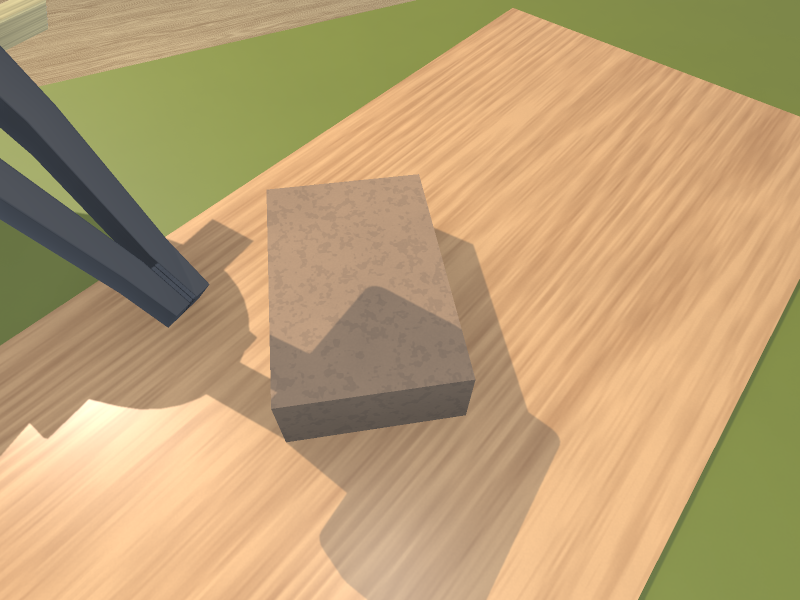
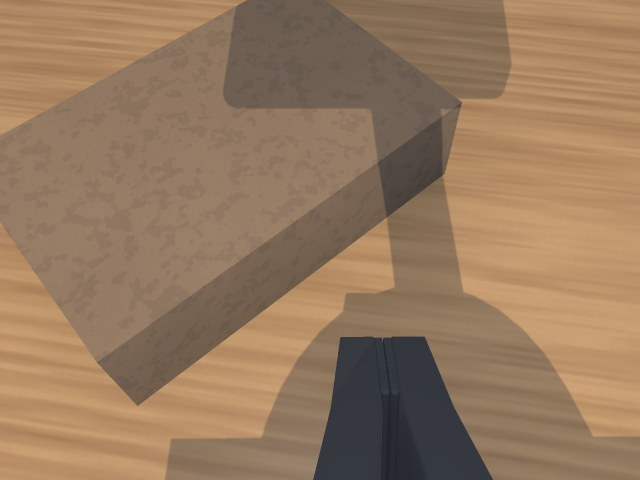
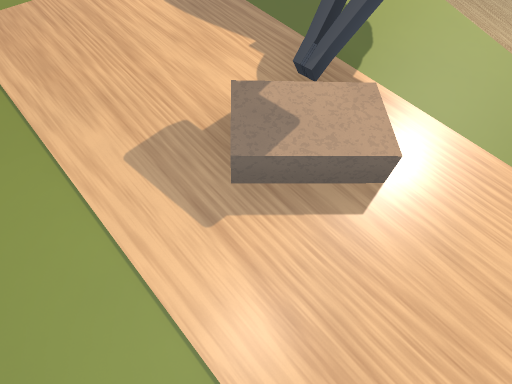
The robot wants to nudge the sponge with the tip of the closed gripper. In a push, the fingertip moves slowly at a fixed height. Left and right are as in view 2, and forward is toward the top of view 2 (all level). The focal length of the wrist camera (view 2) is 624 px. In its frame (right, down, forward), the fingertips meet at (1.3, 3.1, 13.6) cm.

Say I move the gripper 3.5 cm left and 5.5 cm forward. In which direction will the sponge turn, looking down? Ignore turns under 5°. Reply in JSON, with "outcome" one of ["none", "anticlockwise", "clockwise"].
{"outcome": "none"}
